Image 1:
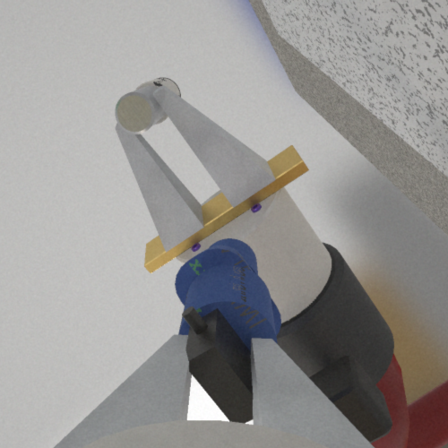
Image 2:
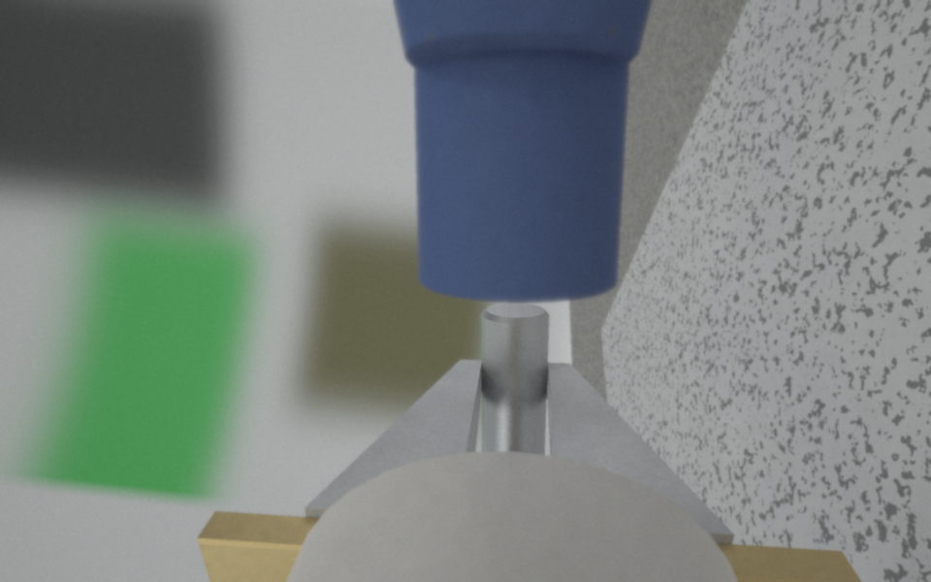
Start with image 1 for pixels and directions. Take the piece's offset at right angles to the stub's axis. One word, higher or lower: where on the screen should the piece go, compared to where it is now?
higher

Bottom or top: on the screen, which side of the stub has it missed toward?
bottom

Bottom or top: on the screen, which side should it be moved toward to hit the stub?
top

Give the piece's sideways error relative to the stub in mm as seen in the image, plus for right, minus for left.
+41 mm
